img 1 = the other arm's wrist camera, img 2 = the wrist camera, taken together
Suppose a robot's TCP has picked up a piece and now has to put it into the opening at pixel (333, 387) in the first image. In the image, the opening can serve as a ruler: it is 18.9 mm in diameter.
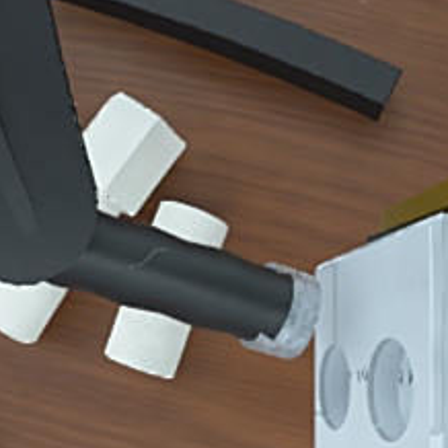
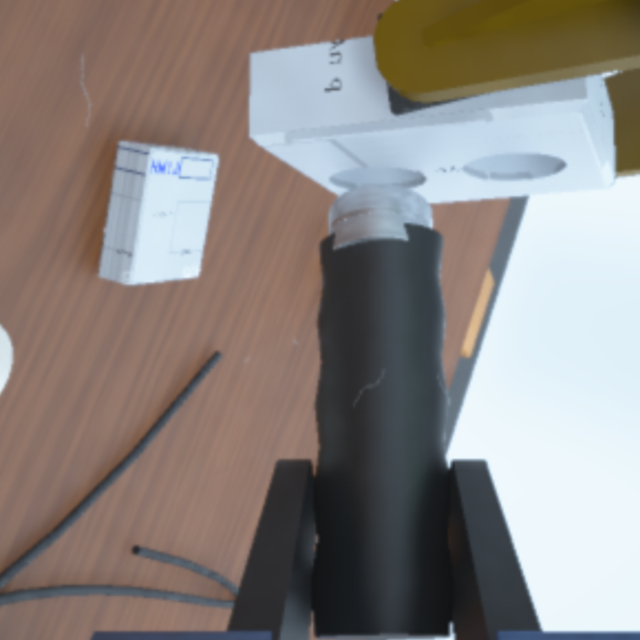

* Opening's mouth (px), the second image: [377, 180]
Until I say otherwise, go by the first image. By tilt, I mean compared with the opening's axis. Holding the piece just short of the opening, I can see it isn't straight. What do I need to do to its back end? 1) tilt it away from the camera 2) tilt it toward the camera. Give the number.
1
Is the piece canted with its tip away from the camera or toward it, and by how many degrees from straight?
Tip away from the camera, 4°
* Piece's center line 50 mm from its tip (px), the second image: [381, 497]
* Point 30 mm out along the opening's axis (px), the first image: [196, 388]
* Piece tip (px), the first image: [301, 318]
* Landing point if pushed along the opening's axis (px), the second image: [380, 157]
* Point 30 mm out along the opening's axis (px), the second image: [378, 336]
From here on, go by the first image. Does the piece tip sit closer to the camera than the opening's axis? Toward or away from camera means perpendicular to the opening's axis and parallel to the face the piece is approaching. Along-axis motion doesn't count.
Yes
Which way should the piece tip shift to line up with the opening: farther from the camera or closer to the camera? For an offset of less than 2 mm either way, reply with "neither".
Farther
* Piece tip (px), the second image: [380, 208]
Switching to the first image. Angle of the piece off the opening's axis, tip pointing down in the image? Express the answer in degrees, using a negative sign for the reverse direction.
15
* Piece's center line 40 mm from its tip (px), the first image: [113, 258]
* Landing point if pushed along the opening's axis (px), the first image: [342, 319]
